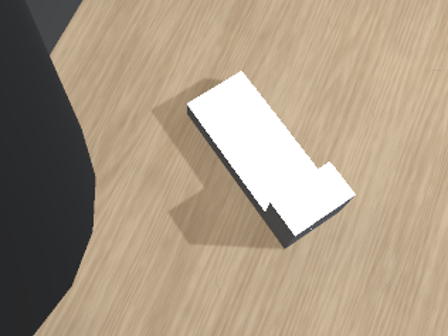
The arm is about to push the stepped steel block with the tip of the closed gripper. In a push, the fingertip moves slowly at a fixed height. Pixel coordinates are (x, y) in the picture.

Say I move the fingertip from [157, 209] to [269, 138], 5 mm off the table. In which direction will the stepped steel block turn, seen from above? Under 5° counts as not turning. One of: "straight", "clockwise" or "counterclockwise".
clockwise
